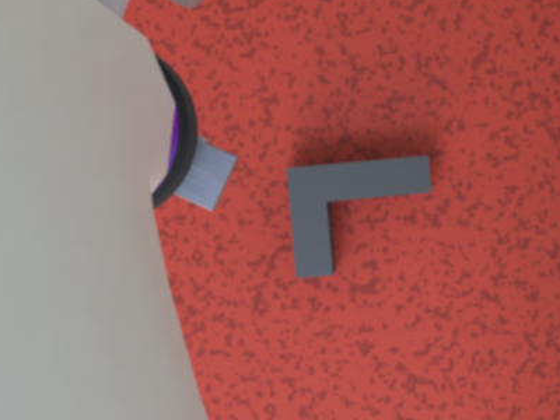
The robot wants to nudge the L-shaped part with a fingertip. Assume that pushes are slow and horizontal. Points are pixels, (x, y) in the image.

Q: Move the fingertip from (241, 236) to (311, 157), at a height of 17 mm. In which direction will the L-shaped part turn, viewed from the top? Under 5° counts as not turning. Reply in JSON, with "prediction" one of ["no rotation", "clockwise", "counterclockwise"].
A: {"prediction": "clockwise"}
